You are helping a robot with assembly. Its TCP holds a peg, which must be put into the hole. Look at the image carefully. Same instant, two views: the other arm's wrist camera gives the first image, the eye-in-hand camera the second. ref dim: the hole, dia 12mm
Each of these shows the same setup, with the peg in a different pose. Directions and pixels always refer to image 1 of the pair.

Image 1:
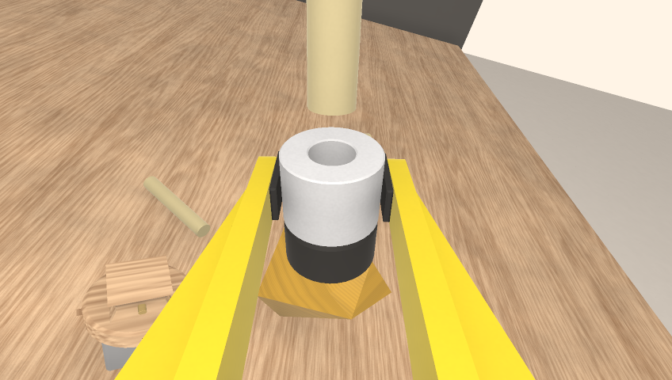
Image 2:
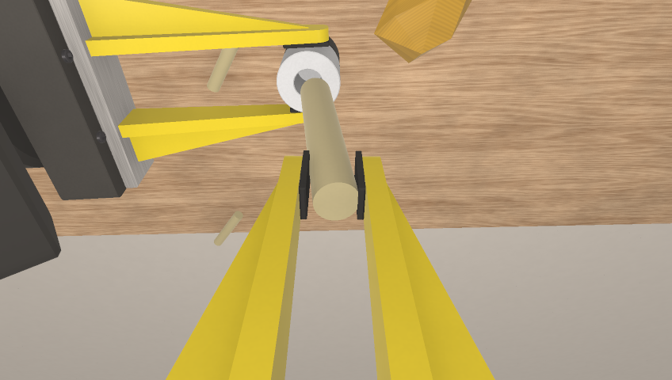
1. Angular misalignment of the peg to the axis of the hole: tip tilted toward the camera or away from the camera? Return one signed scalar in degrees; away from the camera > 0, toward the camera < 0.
-6
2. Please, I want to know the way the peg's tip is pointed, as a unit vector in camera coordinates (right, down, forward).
[-0.03, 0.86, 0.52]

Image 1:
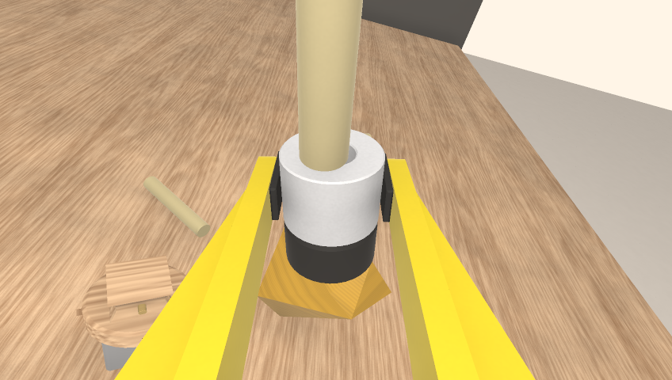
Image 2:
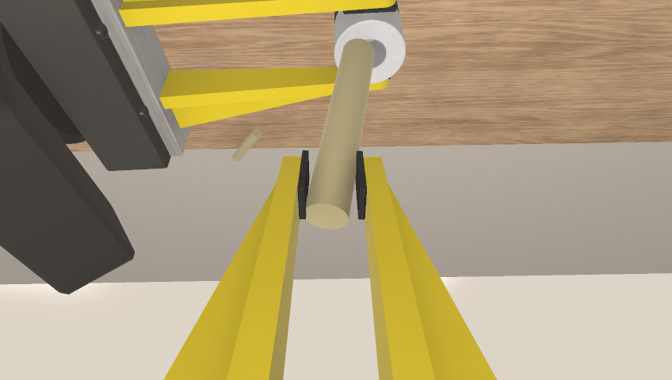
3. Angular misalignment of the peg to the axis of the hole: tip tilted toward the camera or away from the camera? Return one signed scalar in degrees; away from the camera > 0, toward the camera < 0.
9
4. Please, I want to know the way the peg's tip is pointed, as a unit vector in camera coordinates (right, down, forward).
[-0.05, 0.69, 0.72]

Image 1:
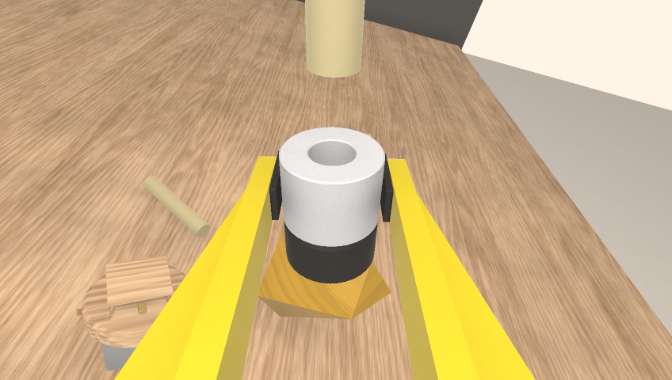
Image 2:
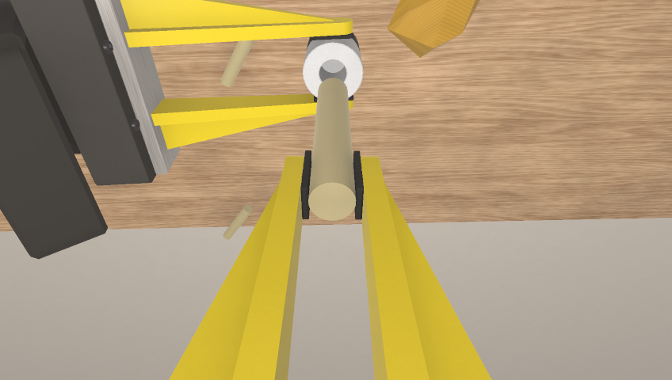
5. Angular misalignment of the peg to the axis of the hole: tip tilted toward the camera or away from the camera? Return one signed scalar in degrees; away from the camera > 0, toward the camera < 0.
0
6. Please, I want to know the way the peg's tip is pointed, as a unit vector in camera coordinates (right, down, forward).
[-0.02, 0.79, 0.61]

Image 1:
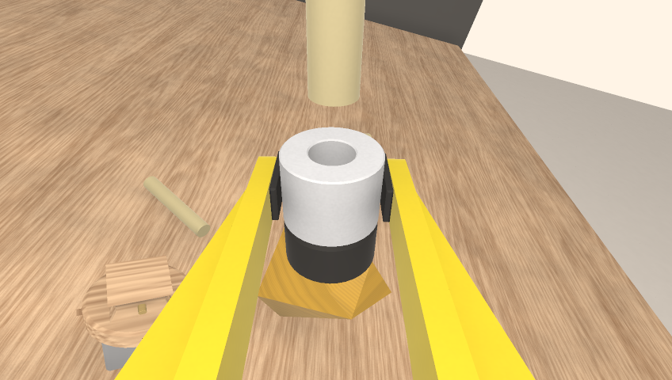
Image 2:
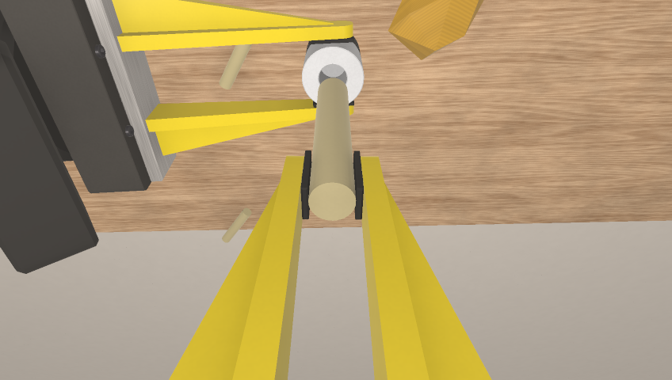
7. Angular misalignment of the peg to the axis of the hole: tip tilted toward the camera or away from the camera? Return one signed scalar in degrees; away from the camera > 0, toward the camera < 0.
0
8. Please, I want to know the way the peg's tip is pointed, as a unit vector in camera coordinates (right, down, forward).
[-0.02, 0.79, 0.61]

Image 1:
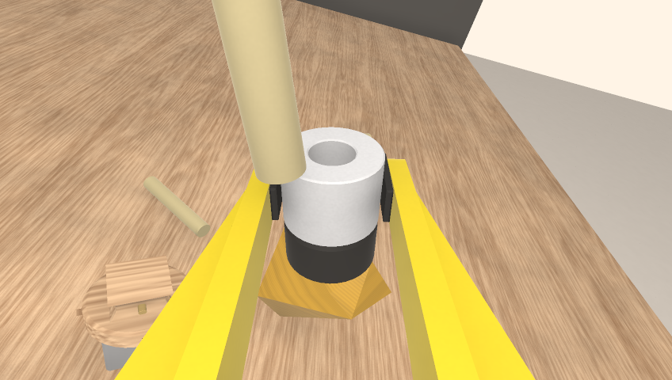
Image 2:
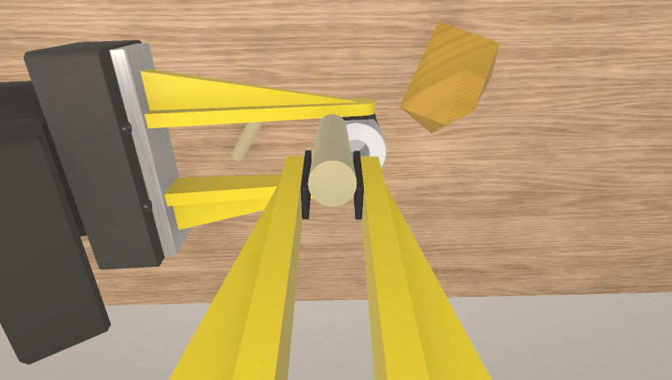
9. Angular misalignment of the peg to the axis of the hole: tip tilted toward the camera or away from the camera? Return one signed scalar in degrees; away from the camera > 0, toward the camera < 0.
-1
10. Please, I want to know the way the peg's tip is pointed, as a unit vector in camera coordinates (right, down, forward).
[0.09, 0.80, 0.60]
